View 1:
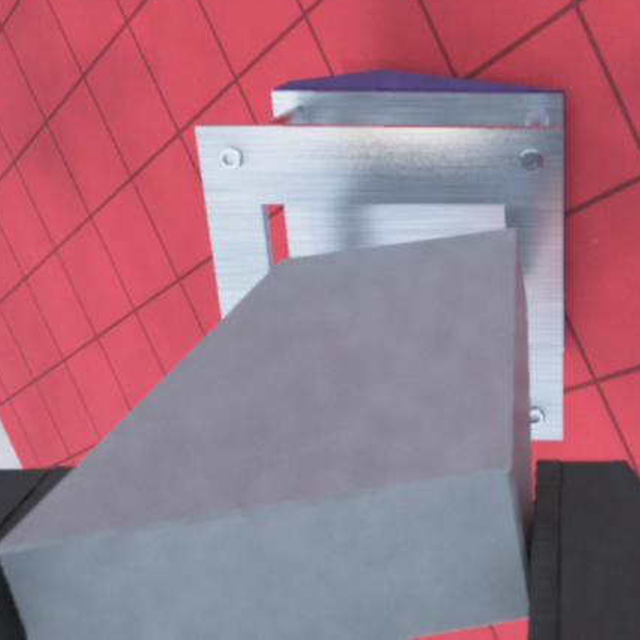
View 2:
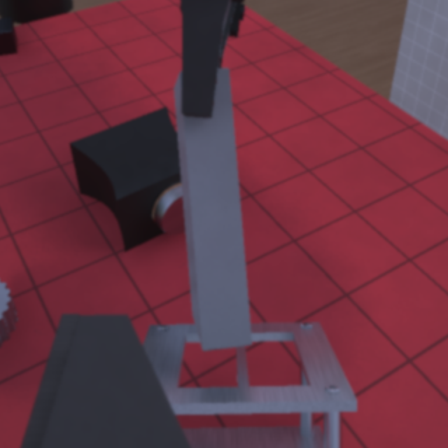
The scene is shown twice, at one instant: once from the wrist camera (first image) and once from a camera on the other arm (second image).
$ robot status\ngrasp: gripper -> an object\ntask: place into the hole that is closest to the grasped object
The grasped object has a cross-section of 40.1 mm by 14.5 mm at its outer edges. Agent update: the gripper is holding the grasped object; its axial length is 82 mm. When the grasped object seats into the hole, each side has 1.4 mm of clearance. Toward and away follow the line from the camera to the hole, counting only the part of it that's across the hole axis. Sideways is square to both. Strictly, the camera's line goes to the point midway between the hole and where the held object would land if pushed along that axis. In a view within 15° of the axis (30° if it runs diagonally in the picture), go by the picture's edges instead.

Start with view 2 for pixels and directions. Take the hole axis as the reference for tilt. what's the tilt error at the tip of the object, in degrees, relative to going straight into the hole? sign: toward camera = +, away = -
+3°
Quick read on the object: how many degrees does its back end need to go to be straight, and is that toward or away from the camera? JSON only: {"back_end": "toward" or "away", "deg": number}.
{"back_end": "toward", "deg": 3}
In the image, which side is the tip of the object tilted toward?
Right
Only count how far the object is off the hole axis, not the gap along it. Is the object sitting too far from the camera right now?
Yes
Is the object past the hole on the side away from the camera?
Yes
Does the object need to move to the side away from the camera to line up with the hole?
No
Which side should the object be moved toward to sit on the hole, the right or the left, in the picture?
left
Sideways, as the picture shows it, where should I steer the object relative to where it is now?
Further left
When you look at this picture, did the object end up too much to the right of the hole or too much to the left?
right
